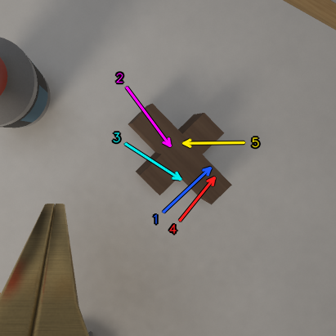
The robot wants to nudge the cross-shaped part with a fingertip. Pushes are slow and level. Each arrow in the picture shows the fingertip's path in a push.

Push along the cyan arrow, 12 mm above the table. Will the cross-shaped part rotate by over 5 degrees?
Yes.

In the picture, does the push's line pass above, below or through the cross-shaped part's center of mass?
Below it

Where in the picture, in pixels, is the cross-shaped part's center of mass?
(177, 153)

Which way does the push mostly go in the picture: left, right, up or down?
right

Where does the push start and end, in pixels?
From (125, 143) to (180, 178)
